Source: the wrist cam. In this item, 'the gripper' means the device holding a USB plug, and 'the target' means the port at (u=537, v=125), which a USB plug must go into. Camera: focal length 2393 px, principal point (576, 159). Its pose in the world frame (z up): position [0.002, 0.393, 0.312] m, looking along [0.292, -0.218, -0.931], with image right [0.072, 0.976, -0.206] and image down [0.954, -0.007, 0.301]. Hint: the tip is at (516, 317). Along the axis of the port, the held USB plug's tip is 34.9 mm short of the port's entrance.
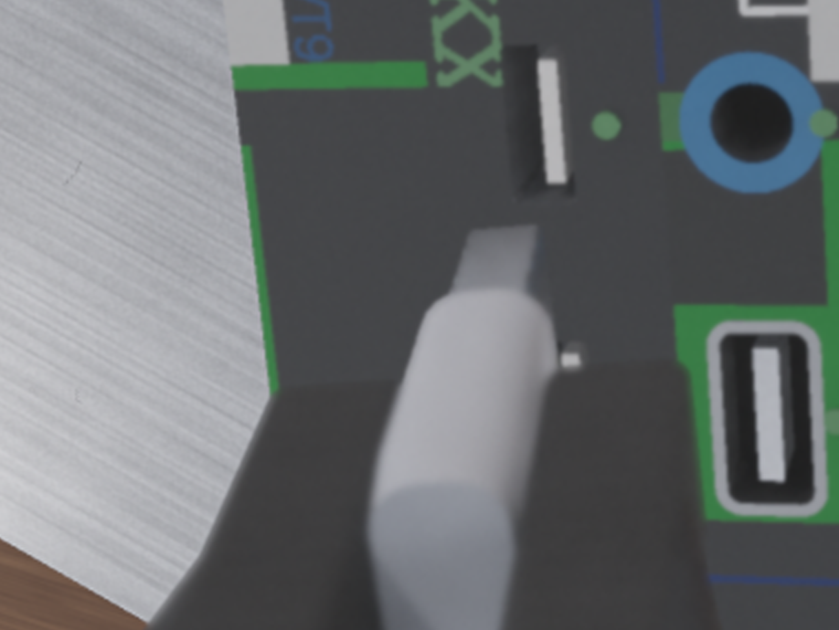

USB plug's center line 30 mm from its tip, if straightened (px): (377, 537)
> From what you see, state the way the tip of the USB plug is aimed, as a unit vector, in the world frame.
[-0.04, -0.14, -0.99]
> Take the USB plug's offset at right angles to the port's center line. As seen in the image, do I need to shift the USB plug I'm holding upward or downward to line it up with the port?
upward
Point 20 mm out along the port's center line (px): (472, 211)
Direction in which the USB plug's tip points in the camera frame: [0.07, -0.33, 0.94]
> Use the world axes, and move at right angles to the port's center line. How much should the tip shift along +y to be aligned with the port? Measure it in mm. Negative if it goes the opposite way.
-6
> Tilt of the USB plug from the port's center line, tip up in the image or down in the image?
Up
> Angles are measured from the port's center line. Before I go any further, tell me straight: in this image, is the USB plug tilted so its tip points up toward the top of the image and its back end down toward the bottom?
Yes
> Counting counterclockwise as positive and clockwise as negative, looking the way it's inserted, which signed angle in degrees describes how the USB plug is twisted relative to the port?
2°
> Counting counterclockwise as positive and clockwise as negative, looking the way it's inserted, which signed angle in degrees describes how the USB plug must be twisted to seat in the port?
-2°
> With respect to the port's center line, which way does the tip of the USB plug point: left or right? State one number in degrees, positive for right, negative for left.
-8
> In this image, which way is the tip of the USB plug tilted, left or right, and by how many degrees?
Left, 8 degrees
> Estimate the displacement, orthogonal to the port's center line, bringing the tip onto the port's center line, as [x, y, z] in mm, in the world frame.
[-1.9, -6.5, 0.0]
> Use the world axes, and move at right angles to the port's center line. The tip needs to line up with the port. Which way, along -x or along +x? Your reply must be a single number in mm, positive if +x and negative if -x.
-2
